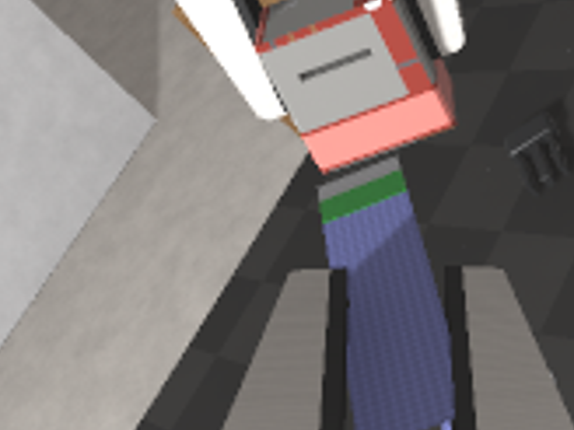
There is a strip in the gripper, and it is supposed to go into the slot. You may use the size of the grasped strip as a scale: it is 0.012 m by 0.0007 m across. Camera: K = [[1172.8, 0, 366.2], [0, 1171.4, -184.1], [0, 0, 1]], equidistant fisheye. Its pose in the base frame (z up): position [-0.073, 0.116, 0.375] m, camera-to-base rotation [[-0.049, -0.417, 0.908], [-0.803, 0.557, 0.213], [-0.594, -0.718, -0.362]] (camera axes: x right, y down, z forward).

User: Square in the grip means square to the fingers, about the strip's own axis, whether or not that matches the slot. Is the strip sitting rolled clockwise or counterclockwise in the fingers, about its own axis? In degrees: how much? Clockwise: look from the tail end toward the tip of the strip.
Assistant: 21° counterclockwise

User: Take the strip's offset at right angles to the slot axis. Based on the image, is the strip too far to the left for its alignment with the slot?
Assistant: No

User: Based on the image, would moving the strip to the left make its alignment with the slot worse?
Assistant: No

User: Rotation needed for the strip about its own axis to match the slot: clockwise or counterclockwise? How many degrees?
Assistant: 2° counterclockwise

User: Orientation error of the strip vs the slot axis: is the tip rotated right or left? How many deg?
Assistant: 7° left

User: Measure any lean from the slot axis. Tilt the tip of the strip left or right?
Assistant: Right

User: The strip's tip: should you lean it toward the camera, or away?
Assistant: toward

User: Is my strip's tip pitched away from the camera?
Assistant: Yes.

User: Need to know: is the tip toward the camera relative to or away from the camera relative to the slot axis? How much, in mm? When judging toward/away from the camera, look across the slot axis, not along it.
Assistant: 0.8 mm away

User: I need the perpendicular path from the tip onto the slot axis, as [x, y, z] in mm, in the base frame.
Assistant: [0.4, 2.8, 3.3]

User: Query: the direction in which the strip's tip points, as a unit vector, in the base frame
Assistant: [0.97, 0.19, -0.15]

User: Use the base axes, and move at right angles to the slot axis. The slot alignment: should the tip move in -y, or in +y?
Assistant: +y

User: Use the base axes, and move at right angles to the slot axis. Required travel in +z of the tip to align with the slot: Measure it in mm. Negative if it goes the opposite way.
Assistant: 3.3

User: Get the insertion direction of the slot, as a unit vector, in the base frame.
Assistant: [0.99, 0.04, -0.16]

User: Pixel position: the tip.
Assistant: (357, 174)

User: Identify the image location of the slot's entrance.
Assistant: (336, 65)

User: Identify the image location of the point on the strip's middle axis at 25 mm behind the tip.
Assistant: (379, 269)

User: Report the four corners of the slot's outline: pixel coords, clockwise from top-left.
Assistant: (299, 75), (369, 48), (373, 55), (303, 81)

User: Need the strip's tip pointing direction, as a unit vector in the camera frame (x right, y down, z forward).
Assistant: [-0.11, -0.19, 0.98]

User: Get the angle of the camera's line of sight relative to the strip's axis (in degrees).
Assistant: 29

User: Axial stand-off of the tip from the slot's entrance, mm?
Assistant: 30.8 mm

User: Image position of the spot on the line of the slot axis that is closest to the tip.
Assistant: (327, 167)

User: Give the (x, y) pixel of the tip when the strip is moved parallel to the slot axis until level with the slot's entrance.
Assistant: (361, 71)
